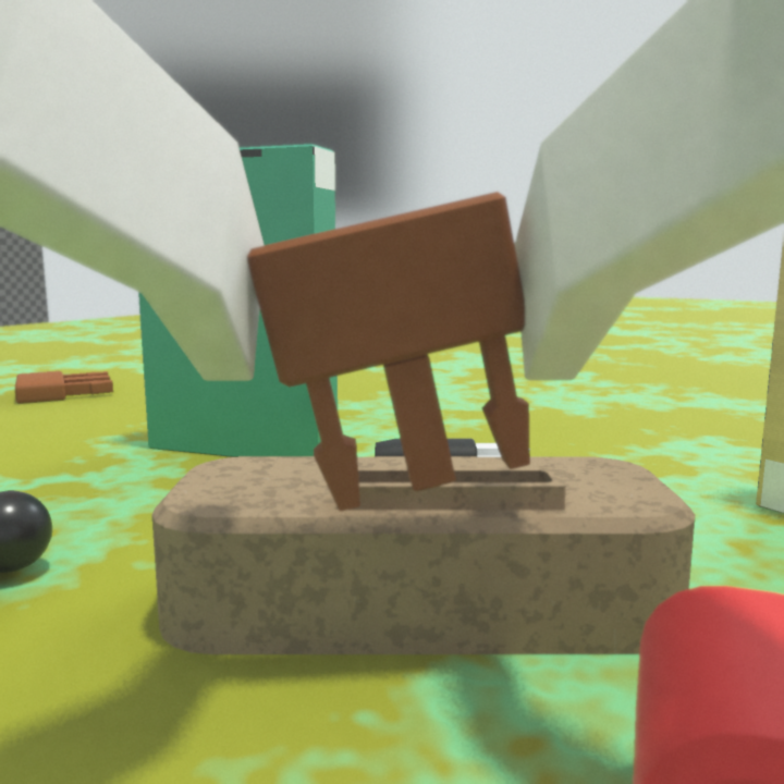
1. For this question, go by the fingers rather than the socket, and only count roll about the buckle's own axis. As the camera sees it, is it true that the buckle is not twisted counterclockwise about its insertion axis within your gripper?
No
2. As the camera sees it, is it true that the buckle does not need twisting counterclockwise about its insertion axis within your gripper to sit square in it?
Yes
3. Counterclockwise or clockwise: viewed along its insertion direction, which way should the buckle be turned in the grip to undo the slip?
It should be turned clockwise in the grip.
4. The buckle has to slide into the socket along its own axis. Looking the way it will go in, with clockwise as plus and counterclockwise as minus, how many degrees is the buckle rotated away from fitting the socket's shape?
-5°
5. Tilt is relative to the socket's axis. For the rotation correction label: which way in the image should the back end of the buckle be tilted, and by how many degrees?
Right, 13°
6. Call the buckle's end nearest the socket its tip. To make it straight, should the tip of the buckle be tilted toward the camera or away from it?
The tip should be tilted 3° toward the camera.
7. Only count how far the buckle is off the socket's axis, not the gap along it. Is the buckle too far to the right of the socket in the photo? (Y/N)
N
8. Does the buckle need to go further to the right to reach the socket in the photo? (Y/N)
Y
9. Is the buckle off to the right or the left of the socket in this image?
The left
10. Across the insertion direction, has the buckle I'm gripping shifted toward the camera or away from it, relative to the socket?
It has shifted toward the camera.
